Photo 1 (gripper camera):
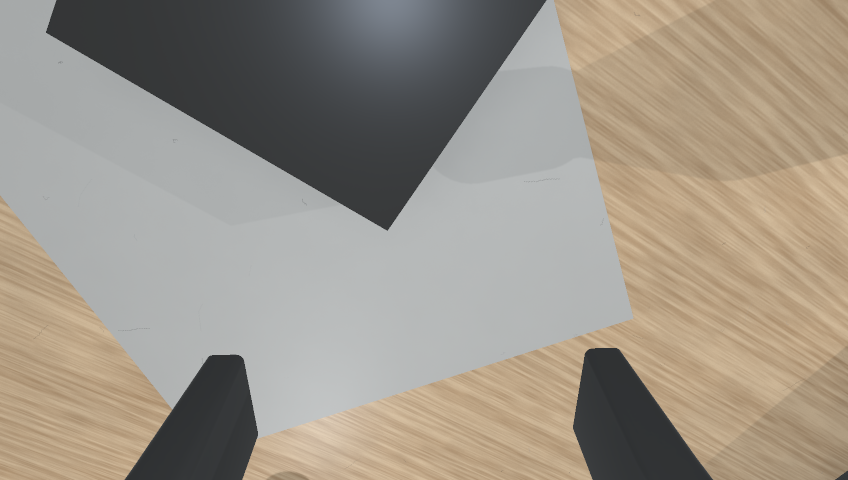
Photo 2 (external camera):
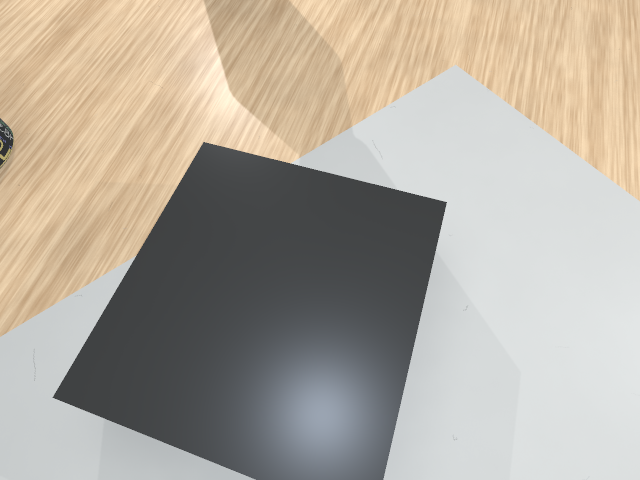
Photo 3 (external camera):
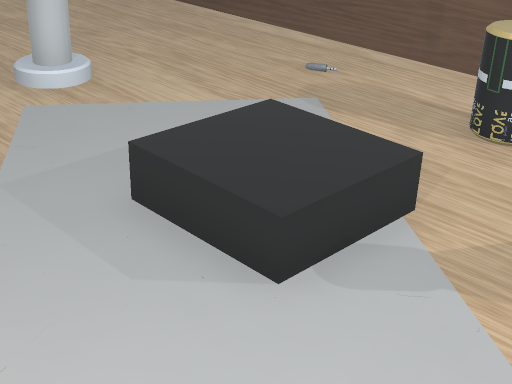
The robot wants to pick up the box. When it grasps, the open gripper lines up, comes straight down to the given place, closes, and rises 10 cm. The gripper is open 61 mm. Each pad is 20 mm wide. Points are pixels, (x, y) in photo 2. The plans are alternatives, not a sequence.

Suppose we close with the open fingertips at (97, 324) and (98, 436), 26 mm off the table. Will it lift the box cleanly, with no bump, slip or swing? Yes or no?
No

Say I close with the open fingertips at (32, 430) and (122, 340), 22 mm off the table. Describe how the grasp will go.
A finger hits the box on the way in.
